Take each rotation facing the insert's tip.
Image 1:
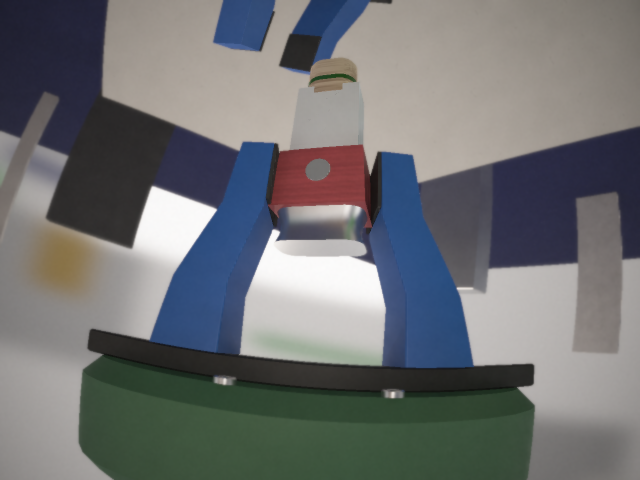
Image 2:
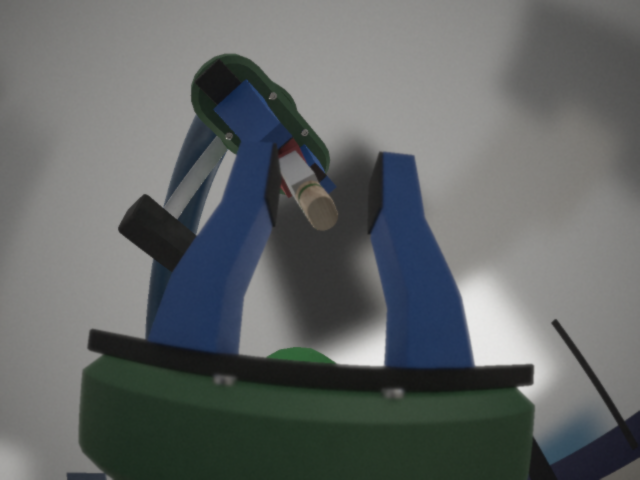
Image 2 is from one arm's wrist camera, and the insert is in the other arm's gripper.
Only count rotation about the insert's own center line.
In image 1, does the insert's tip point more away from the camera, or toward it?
away

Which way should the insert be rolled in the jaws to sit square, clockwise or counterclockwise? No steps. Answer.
counterclockwise

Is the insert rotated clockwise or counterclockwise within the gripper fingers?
clockwise
